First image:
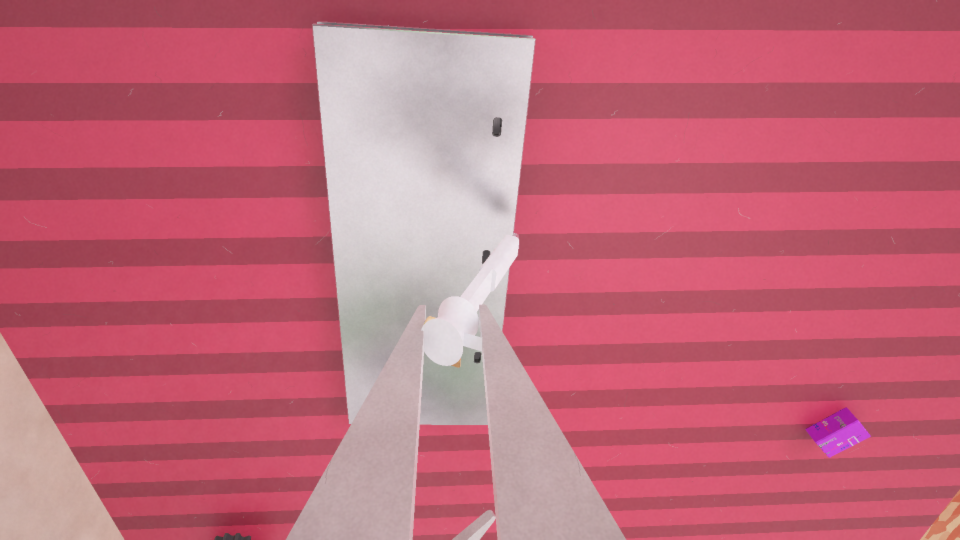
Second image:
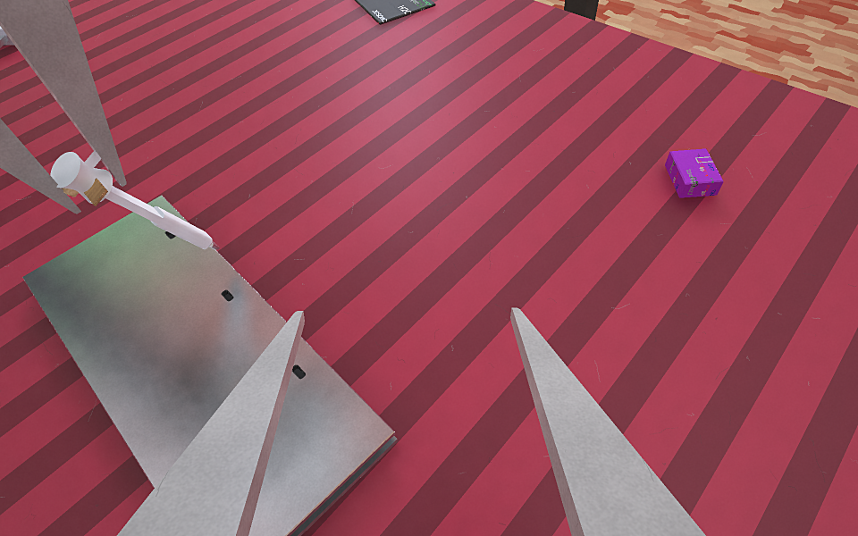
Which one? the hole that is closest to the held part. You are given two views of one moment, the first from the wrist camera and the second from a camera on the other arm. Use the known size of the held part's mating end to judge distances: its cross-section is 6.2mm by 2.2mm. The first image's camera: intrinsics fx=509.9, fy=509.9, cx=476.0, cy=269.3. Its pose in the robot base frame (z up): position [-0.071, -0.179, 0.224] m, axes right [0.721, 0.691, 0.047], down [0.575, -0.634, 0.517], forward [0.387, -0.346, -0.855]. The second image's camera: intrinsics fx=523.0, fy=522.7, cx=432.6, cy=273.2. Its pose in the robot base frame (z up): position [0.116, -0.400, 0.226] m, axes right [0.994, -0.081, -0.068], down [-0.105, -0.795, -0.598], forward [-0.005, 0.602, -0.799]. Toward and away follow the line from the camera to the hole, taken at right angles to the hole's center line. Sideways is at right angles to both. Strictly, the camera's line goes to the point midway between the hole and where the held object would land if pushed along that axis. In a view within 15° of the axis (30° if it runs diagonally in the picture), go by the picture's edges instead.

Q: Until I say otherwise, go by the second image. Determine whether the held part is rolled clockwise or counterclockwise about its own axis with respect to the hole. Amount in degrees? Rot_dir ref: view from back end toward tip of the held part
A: Clockwise, 1 degree

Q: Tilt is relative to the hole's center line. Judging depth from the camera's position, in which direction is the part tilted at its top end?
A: Toward the camera's position

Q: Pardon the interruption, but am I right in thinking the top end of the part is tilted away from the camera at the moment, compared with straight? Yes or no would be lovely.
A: No

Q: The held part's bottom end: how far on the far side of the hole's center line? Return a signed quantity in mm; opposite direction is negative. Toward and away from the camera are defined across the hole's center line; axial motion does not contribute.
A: 18.3

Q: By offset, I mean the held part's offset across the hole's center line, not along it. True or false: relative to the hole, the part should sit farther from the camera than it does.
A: False

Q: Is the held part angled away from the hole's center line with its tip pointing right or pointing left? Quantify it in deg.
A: Right, 23 degrees

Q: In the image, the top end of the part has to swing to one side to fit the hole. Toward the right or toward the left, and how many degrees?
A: Toward the right, 23°

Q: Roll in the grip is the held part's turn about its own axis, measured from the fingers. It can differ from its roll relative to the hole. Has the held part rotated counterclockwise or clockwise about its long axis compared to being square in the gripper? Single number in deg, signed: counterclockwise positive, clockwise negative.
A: -4
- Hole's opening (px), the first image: (486, 257)
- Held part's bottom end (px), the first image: (516, 237)
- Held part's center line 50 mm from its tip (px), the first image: (472, 299)
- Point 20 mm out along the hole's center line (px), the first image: (489, 281)
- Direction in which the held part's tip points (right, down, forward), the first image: [0.35, -0.45, 0.82]
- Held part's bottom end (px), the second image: (217, 247)
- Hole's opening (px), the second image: (227, 295)
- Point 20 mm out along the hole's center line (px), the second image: (210, 270)
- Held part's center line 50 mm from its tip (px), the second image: (126, 200)
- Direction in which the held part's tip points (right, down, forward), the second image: [0.35, 0.32, 0.88]
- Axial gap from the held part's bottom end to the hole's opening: 13.1 mm
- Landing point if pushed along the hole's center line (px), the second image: (227, 263)
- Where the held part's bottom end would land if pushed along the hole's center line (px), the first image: (513, 223)
